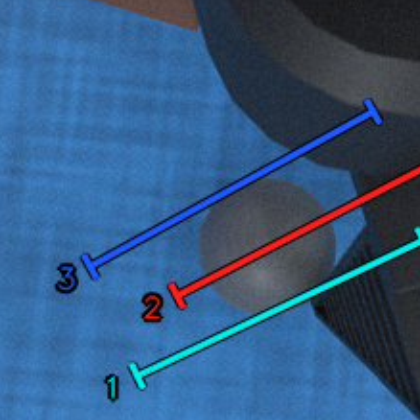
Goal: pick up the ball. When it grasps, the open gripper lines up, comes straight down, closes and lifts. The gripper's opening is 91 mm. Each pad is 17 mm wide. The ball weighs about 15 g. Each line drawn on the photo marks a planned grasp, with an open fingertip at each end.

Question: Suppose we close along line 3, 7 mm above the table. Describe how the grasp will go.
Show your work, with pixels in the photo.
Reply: Open fingertips: (90, 266) and (373, 111)
Way in: clear.
The fingers overlap it by 25 mm from their tips.
They meet a corner or a slope.
That's too steep for friction to hold.
Answer: It slips out as the fingers close.
